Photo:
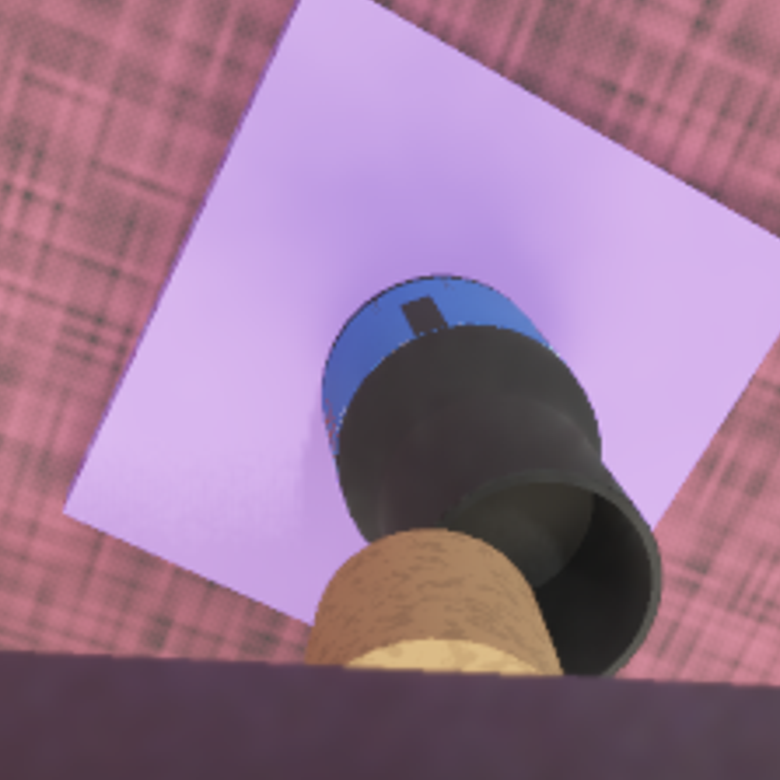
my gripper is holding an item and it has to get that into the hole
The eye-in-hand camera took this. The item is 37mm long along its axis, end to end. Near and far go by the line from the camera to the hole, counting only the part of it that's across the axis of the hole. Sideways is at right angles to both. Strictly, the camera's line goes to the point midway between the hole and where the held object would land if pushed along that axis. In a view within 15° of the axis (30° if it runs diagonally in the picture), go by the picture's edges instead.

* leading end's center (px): (426, 635)
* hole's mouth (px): (535, 594)
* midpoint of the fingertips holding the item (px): (431, 744)
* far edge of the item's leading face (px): (464, 726)
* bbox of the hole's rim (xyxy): [419, 482, 651, 699]
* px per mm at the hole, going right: 7.1
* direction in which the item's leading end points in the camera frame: [0.04, -0.48, 0.87]
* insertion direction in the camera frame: [-0.07, -0.46, 0.88]
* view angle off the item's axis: 25.8°
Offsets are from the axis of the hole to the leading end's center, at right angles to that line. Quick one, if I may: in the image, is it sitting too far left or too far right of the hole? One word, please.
left
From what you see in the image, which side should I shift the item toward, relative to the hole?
The right
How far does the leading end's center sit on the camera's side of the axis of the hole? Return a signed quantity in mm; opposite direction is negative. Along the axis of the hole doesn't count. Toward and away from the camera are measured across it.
6.9
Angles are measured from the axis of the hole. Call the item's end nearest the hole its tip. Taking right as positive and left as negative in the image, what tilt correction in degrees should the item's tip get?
-5.9°
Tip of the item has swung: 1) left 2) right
2
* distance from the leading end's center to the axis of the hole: 17.4 mm
